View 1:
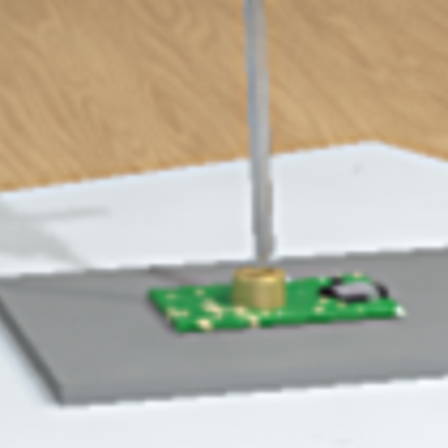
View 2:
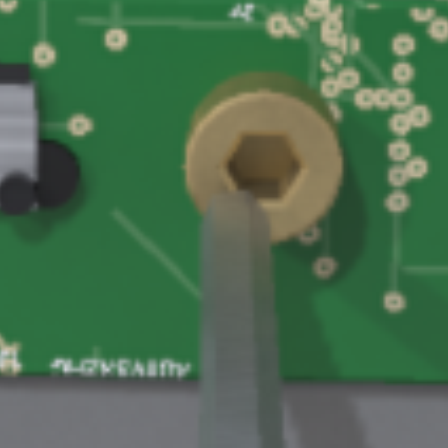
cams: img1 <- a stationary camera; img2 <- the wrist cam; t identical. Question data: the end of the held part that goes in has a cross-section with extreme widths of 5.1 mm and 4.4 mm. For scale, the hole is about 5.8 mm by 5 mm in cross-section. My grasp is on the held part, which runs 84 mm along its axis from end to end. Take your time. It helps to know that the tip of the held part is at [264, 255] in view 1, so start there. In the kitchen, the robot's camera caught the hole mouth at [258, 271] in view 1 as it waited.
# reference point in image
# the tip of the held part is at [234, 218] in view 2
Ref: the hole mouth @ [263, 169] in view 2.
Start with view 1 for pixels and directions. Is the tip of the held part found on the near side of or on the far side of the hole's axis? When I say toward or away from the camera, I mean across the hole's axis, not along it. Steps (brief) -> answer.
View 1: tip at [264, 255], hole at [258, 271]
View 2: tip at [234, 218], hole at [263, 169]
Let g be the gap along the axis, d the offset away from view 1's camera, and s the offset to the right in view 1
s ≈ 1.2 mm
In view 1 it looks 3.4 mm out along the axis: 0.97 g + 0.24 d = 3.4
In view 2 it looks 3.7 mm out along the axis: 0.26 g + 0.93 d - 0.25 s = 3.7
Solving: g = 2.6 mm, d = 3.6 mm
Answer: Far side
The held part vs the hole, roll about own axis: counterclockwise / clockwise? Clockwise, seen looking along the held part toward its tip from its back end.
Counterclockwise
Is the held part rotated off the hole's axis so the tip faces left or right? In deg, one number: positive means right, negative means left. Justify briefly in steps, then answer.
Tip at [264, 255]
50 mm back along its center line: [255, 30]
If it were straight, that would be at [264, 31]
The difference has a component of 8.6 px left
At about 4.59 px/mm, that's 8.6 / 4.59 = 1.9 mm
Its back end leans asin(1.9 / 50) = 2° that way, so its tip points right
Answer: 2
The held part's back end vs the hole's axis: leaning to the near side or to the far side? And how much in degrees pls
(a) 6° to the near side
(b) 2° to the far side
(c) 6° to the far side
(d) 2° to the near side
b
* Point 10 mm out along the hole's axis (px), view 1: [258, 226]
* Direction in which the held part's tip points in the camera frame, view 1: [0.04, 0.99, 0.10]
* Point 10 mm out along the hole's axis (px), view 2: [262, 205]
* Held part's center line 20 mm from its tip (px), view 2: [237, 315]
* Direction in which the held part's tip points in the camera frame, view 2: [-0.04, -0.35, 0.94]
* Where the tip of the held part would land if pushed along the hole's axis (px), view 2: [235, 208]
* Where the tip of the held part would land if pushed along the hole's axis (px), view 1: [264, 267]
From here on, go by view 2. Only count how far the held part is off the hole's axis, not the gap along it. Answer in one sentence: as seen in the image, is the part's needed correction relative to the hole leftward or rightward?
Its needed correction is rightward.
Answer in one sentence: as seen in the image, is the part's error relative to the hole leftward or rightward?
Its error is leftward.
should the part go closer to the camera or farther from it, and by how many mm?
closer to the camera, 3.1 mm
